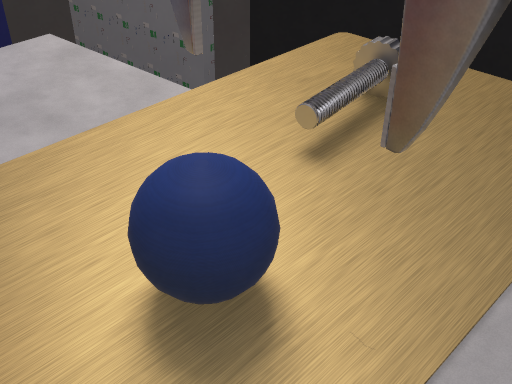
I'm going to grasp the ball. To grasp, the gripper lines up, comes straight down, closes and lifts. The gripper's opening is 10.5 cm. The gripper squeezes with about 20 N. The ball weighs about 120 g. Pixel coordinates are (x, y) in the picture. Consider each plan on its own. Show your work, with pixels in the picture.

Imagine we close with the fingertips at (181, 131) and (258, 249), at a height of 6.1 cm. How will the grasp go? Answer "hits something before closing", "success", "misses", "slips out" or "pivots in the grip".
Way in: clear.
The fingers overlap it by 1.2 cm from their tips.
They meet a corner or a slope.
That's too steep for friction to hold.
Answer: slips out

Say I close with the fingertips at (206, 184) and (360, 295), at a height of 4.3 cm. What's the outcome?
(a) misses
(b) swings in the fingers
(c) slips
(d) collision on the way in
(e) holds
Way in: a finger hits the ball at (201, 157).
Answer: d
